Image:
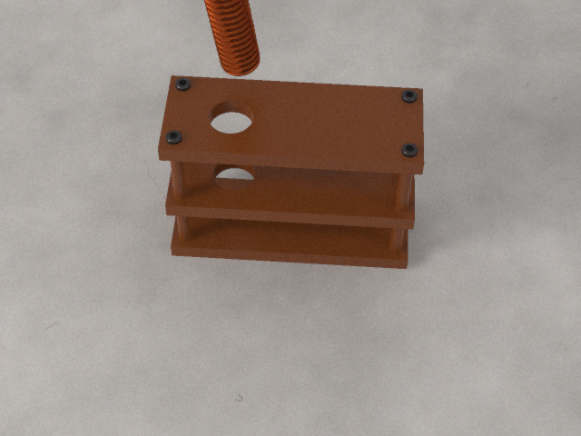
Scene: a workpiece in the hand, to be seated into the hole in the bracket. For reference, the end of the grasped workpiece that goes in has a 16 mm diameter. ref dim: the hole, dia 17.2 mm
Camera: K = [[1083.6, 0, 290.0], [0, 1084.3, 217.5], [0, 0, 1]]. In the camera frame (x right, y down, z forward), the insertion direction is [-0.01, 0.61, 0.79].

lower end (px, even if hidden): [240, 61]
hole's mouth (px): [231, 116]
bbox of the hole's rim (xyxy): [208, 100, 253, 133]
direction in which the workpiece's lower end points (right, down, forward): [0.11, 0.53, 0.84]
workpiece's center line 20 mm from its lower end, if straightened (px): [239, 22]

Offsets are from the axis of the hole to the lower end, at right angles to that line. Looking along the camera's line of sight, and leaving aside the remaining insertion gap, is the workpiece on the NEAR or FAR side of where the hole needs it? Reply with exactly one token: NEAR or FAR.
FAR

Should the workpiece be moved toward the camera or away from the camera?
toward the camera

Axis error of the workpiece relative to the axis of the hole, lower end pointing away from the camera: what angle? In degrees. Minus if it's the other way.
5

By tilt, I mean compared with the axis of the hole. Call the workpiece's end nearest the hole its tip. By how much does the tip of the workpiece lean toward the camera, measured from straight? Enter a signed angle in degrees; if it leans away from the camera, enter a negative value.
-5°
